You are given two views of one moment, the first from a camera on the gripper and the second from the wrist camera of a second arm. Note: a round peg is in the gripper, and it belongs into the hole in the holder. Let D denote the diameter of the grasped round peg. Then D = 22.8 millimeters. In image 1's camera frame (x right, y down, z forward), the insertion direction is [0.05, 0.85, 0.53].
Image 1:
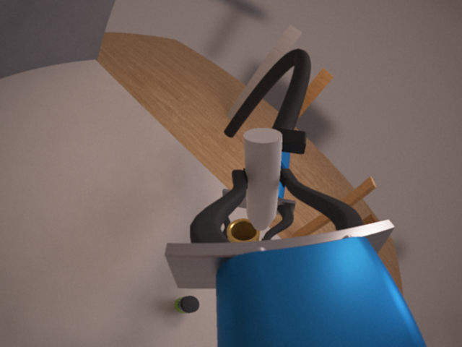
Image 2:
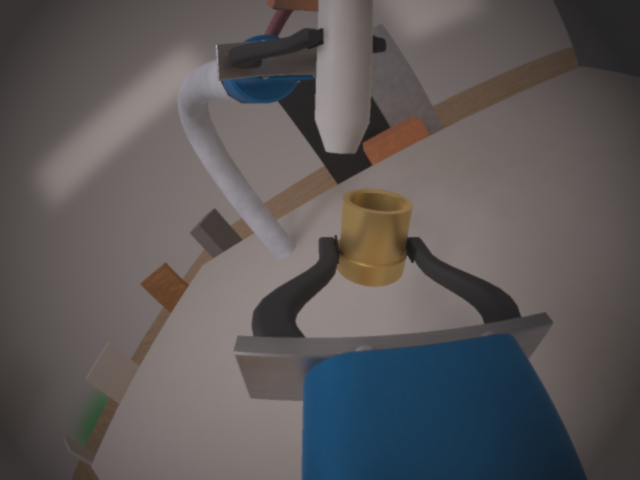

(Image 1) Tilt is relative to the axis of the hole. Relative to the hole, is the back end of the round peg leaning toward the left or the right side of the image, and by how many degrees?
Toward the left side, 2.3 degrees

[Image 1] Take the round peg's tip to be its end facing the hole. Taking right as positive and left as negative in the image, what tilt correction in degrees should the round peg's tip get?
-2.3°

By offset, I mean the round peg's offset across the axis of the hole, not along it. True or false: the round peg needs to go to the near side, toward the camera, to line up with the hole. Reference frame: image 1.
False

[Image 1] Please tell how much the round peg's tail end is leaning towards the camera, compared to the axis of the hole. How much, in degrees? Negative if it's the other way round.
3.3

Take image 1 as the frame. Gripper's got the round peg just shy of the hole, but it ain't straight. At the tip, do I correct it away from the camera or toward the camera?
Toward

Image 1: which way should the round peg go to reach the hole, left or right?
left

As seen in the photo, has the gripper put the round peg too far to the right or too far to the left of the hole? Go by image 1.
It has put it too far to the right.

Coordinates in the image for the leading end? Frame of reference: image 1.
(260, 224)

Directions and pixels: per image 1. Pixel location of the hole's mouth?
(243, 229)

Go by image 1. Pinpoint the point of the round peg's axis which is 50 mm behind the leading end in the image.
(262, 174)

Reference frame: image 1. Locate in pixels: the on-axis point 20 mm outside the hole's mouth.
(243, 214)

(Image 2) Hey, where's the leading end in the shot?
(340, 151)

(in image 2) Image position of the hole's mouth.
(378, 199)

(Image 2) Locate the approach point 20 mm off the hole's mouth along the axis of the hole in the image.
(382, 154)

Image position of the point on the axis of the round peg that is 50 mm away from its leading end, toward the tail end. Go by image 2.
(345, 39)

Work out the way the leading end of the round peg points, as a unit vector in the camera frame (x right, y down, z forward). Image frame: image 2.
[-0.03, 0.90, 0.44]

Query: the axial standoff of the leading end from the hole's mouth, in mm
19.2 mm

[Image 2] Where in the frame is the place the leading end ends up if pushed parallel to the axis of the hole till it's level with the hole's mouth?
(339, 193)

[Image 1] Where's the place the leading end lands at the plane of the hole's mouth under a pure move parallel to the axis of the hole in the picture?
(259, 239)
